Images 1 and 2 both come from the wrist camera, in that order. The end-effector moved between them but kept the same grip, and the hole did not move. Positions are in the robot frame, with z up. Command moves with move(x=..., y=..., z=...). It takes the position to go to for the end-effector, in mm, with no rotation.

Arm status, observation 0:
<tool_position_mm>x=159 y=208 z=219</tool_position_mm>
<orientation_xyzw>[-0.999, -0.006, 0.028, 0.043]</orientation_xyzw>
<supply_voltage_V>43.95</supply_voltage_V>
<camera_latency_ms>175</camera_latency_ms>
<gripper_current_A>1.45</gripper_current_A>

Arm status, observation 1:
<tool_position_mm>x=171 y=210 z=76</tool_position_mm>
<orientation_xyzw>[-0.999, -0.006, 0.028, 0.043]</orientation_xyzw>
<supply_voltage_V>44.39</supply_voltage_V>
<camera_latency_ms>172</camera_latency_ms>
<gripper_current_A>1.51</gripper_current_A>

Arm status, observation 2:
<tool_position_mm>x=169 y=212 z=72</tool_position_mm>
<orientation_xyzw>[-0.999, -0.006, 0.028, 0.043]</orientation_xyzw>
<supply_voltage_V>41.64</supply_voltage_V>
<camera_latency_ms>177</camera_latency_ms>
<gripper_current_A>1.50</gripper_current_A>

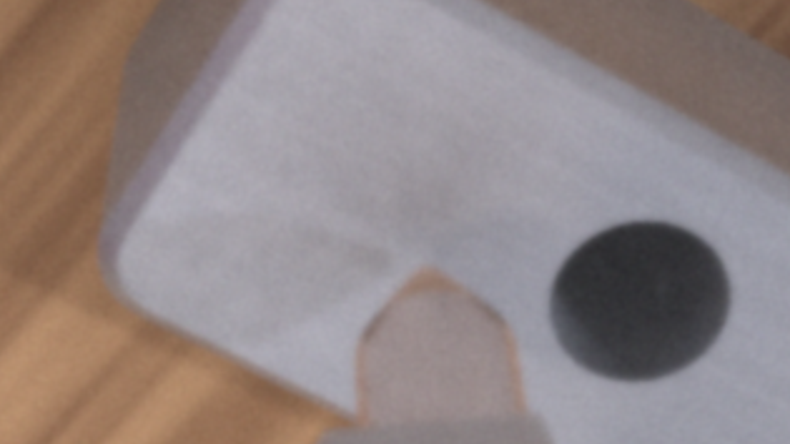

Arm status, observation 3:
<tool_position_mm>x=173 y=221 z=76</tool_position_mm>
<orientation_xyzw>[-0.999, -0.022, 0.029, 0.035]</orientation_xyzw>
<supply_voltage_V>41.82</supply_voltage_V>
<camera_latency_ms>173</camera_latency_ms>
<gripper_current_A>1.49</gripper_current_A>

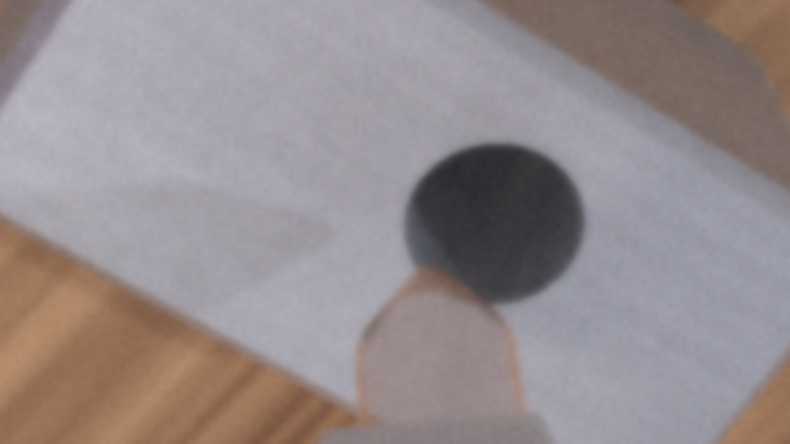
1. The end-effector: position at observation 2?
x=169 y=212 z=72
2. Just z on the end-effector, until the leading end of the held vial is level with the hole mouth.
move(x=173, y=221, z=69)
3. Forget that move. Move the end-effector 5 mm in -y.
move(x=173, y=216, z=76)
